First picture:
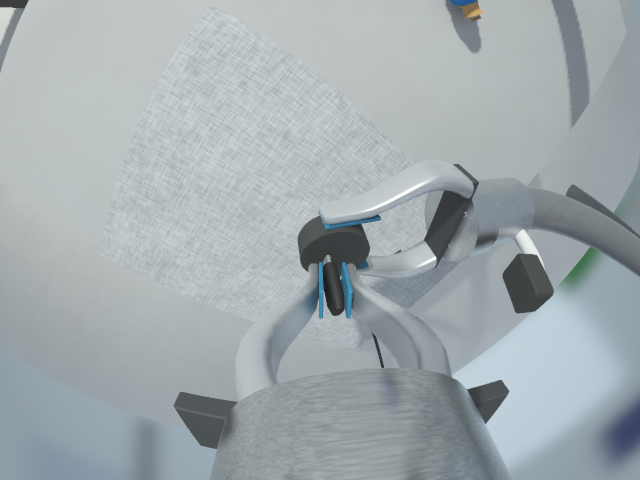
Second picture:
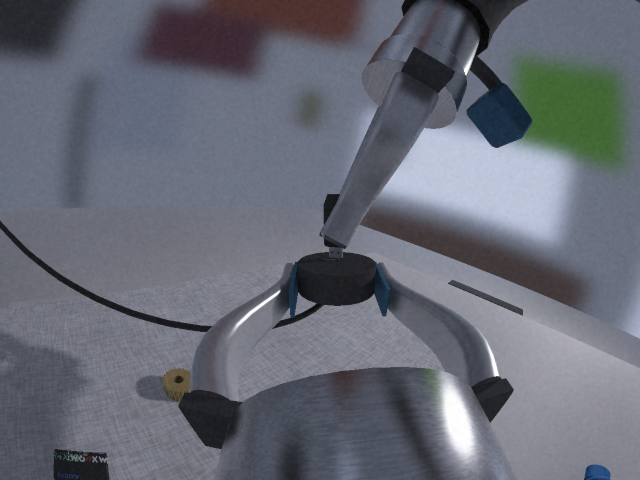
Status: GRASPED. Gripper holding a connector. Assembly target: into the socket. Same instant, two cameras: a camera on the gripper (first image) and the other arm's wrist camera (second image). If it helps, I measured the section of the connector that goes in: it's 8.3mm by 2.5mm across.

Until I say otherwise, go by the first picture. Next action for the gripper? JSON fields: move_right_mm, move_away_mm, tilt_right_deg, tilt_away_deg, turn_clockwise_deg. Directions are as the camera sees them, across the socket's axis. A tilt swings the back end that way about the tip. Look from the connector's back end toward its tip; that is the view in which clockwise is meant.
{"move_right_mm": 1.1, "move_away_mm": 3.0, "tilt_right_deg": 0, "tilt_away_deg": -1, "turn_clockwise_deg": -18}

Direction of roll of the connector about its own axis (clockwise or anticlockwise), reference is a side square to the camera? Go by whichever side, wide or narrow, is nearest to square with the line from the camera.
clockwise

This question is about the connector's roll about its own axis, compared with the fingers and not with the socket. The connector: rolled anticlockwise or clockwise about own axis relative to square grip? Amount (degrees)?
clockwise, 18°
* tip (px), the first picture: [326, 258]
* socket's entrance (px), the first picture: [328, 260]
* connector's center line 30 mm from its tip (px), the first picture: [336, 302]
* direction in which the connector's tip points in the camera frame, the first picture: [-0.16, -0.74, 0.66]
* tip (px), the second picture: [335, 257]
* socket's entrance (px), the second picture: [331, 259]
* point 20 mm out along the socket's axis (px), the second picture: [331, 224]
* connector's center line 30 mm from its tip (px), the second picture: [335, 204]
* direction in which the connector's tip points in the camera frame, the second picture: [0.02, 0.98, 0.22]
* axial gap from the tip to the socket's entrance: 0.7 mm
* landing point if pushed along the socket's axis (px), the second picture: [335, 258]
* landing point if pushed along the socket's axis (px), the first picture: [326, 258]

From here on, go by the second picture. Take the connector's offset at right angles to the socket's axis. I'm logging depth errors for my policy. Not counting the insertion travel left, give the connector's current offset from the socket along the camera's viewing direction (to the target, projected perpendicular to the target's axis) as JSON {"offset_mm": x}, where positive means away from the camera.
{"offset_mm": 1.8}

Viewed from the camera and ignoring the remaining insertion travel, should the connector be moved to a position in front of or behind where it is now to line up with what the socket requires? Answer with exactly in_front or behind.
in_front
